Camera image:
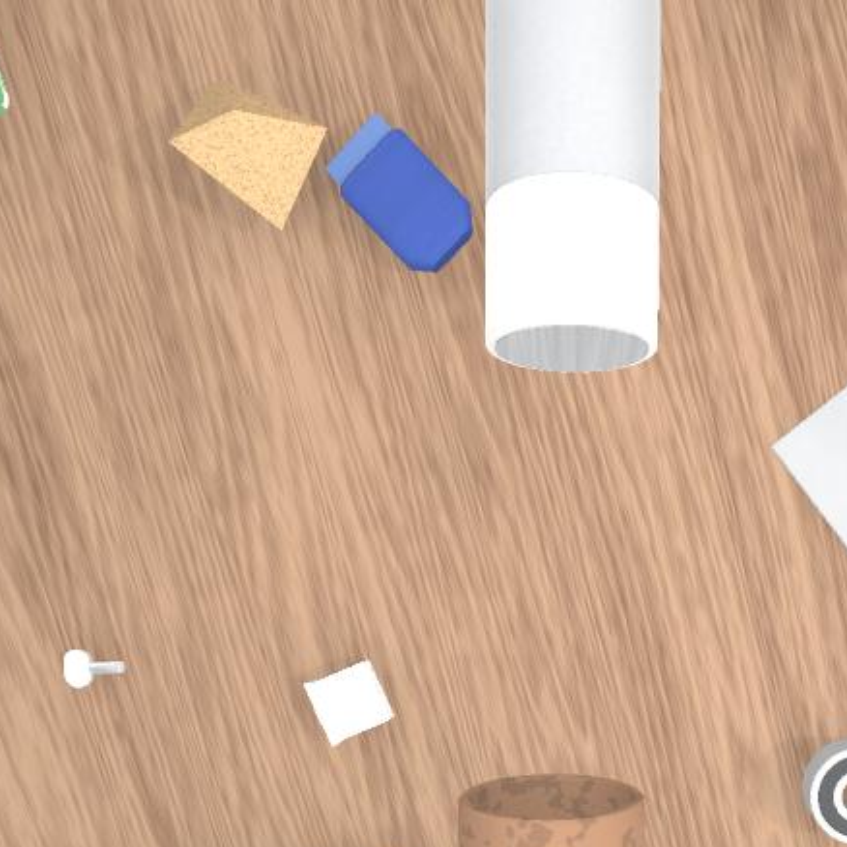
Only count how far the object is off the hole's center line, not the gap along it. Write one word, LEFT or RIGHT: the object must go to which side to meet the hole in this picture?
LEFT
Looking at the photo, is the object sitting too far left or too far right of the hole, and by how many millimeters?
Too far right, 2.8 mm
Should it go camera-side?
Yes.
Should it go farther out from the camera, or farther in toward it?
Farther in toward the camera, 2.0 mm.
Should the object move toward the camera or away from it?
toward
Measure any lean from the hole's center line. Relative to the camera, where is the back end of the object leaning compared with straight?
Away from the camera
